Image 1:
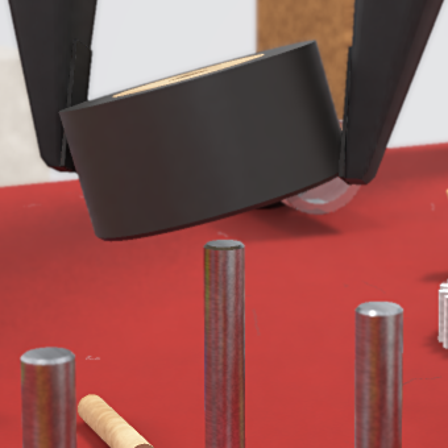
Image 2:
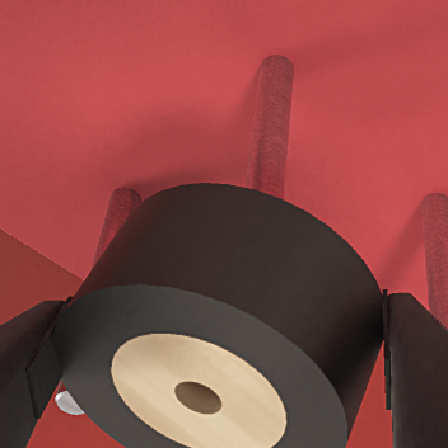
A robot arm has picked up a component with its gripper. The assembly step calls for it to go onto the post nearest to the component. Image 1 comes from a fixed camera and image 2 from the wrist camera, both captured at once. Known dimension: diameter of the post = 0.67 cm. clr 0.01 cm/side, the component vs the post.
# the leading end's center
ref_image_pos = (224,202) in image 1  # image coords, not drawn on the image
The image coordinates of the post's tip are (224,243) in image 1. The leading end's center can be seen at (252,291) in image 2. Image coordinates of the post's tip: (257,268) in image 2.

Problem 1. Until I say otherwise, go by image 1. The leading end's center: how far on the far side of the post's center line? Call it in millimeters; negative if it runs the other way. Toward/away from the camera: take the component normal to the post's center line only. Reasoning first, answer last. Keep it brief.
Image 1: leading end at (224,202), post at (224,243)
Image 2: leading end at (252,291), post at (257,268)
Let g be the gap along the axis, d the offset away from image 1's camera, and s the offset to the right in image 1
s ≈ 0.2 mm
In image 1 it looks 6.6 mm out along the axis: 0.98 g + 0.21 d = 6.6
In image 2 it looks 3.6 mm out along the axis: 0.69 g - 0.66 d - 0.31 s = 3.6
Solving: g = 6.5 mm, d = 1.2 mm
=> 1.2

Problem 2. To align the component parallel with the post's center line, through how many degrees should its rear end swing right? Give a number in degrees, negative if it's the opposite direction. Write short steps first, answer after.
Leading end at (224,202)
20 mm back along its center line: (190,83)
If it were straight, that would be at (224,79)
The difference has a component of 33.5 px left
At about 6.26 px/mm, that's 33.5 / 6.26 = 5.4 mm
Its rear end leans asin(5.4 / 20) = 16° that way, so its leading end points right
=> 16

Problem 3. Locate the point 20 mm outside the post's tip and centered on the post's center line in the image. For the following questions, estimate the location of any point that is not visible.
(223,120)

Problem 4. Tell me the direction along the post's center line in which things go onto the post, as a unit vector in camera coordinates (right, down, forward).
[-0.01, 0.99, 0.14]

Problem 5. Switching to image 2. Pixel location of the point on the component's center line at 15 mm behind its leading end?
(215,363)

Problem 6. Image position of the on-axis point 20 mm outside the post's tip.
(247,363)

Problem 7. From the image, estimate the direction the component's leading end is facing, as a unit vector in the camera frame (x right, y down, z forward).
[0.24, -0.67, 0.70]

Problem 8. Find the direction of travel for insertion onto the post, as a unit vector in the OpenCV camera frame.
[-0.03, -0.69, 0.73]

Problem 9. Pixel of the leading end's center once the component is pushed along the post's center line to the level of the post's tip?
(255,262)

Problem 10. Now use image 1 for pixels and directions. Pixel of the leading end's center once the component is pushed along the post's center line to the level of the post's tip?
(225,241)
